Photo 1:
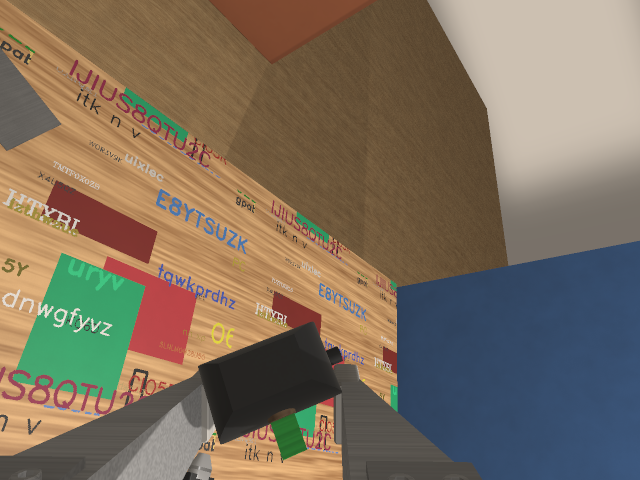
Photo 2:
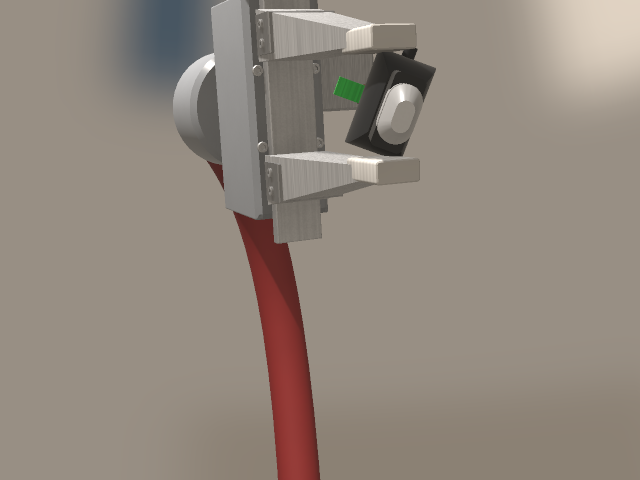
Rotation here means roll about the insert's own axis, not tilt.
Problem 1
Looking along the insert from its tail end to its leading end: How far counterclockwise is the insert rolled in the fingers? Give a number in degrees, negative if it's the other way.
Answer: 22.6
